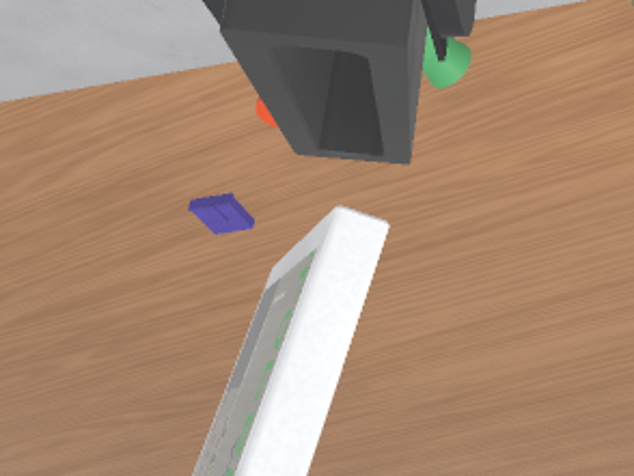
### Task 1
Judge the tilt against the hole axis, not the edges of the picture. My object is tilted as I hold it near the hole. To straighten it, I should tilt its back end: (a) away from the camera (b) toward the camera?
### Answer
a

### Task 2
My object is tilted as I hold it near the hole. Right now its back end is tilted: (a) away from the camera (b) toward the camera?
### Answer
b

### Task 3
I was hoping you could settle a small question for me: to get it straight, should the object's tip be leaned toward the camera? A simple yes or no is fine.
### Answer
Yes

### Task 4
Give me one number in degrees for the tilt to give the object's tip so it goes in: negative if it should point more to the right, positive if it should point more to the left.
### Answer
+12°

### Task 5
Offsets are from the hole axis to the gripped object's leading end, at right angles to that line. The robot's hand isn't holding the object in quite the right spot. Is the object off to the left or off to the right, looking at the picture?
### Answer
It's off to the right.

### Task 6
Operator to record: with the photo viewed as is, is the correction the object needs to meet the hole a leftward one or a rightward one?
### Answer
Leftward
